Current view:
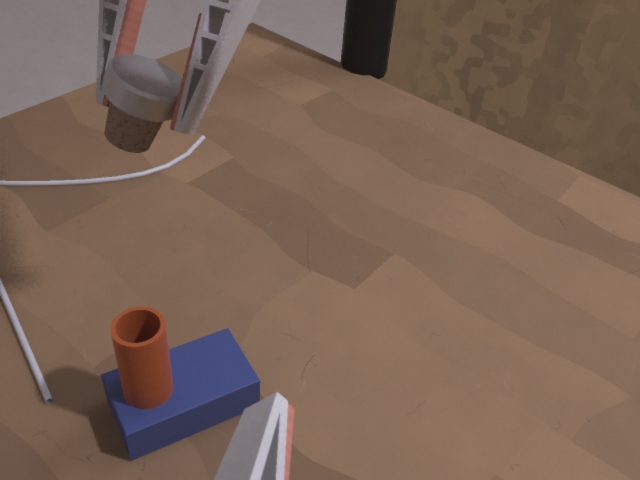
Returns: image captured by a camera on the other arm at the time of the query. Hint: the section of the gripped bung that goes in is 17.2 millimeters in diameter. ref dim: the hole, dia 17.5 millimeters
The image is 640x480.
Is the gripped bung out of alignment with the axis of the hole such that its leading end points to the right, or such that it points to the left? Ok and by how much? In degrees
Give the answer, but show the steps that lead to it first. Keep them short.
Leading end at (127, 138)
20 mm back along its center line: (145, 85)
If it were straight, that would be at (119, 81)
The difference has a component of 25.4 px to the right
At about 3.44 px/mm, that's 25.4 / 3.44 = 7.4 mm
Its top leans asin(7.4 / 20) = 22° that way, so its leading end points to the left
Answer: 22° left
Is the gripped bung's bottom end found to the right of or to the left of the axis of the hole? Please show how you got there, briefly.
Leading end at (127, 138), hole at (138, 326)
Gap along the axis ≈ 86.2 mm
Pushed straight in, it lands at (153, 320)
Its miss has a component of 16.5 px to the right
Scale that way ≈ 2.59 px/mm
Offset = 16.5 / 2.59 = 6.4 mm
Answer: Right
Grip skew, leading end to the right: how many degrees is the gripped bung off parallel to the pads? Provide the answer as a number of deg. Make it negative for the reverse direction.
-18
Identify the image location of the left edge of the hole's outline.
(115, 330)
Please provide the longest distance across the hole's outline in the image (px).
46
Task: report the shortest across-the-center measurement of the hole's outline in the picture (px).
32
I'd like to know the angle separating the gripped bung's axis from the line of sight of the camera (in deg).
57
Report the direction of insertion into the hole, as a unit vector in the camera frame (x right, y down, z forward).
[-0.07, 0.75, 0.66]
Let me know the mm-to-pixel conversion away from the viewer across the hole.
1.9
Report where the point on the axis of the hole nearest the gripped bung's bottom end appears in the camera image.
(107, 142)
